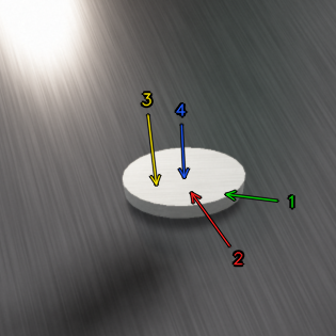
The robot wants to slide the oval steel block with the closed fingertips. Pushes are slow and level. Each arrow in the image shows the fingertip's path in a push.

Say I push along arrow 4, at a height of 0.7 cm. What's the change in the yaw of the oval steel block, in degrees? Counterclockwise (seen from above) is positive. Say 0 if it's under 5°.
0
